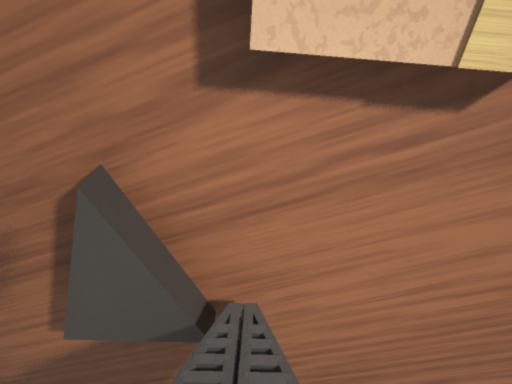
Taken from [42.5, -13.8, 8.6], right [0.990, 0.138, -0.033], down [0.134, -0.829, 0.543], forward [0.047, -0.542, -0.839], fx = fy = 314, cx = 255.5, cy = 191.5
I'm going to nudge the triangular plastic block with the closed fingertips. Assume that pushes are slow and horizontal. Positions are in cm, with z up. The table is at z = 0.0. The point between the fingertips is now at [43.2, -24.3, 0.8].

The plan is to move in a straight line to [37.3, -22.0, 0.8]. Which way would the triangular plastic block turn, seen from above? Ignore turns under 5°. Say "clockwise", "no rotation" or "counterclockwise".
counterclockwise
